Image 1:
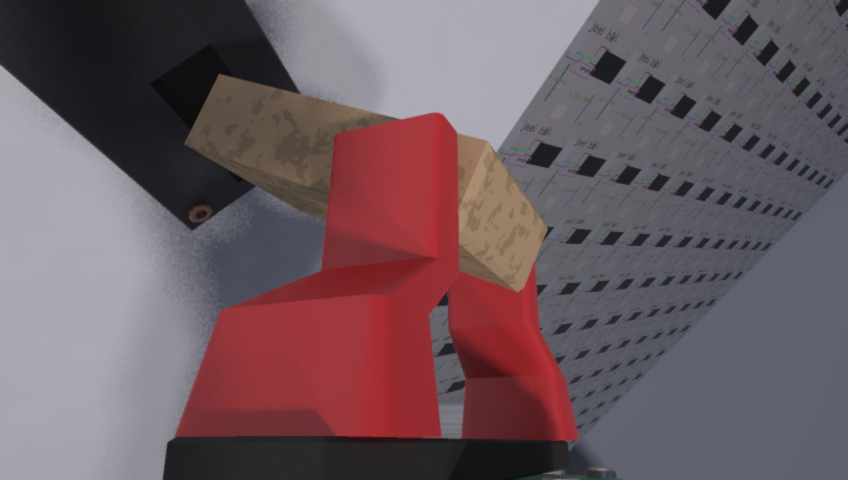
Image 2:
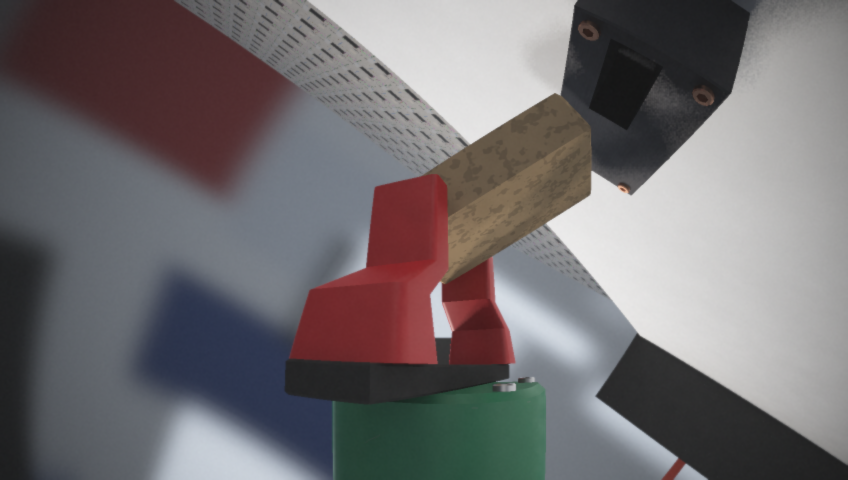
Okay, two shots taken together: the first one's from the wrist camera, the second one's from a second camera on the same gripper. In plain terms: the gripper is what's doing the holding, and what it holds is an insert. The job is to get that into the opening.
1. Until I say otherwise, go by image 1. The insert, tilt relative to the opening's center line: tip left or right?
left
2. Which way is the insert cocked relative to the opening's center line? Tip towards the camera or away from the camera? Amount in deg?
away, 6°
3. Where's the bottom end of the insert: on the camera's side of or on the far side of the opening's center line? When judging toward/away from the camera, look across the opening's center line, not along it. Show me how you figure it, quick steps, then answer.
Image 1: tip at x=261, y=149, opening at x=225, y=120
Image 2: tip at x=579, y=147, opening at x=620, y=90
Let g be the gap along the axis, d the offset away from image 1's camera, and s the offset to the right in image 1
s ≈ 2.7 mm
In image 1 it looks 8.8 mm out along the axis: 0.64 g + 0.77 d - 0.01 s = 8.8
In image 2 it looks 21.2 mm out along the axis: 0.81 g - 0.59 d = 21.2
Solving: g = 21.5 mm, d = -6.4 mm
Answer: camera's side
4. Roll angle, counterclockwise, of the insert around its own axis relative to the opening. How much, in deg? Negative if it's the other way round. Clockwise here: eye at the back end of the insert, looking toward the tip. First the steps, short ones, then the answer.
Across its tip, its midline runs from x=248, y=175 to x=273, y=124
Matched to the opening, that would run from x=244, y=172 to x=277, y=128
So it's rolled about 14° counterclockwise
Answer: 14
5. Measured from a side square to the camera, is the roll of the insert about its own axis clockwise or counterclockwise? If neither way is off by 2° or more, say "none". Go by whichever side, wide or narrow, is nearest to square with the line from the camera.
clockwise
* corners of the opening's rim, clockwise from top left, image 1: x=149, y=83, x=209, y=43, x=285, y=150, x=238, y=183
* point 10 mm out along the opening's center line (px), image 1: x=242, y=144
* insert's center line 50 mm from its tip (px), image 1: x=462, y=214
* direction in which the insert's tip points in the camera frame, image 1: [-0.83, -0.30, 0.47]
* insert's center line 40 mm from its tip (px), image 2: x=465, y=218
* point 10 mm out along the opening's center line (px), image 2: x=608, y=113
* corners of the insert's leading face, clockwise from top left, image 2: x=561, y=96, x=590, y=126, x=591, y=189, x=570, y=162
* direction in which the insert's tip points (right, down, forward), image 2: [0.83, -0.52, -0.20]
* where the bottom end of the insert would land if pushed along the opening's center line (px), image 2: x=608, y=96
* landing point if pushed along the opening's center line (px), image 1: x=222, y=95
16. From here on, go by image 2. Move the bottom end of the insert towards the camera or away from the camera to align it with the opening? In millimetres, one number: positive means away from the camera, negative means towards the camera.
-6.6
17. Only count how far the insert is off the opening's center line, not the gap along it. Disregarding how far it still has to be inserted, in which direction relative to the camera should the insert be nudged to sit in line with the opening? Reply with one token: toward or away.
toward
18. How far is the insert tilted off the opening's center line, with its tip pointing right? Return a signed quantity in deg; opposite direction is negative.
26
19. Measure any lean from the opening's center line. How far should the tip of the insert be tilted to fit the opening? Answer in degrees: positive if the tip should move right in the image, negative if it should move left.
-26°
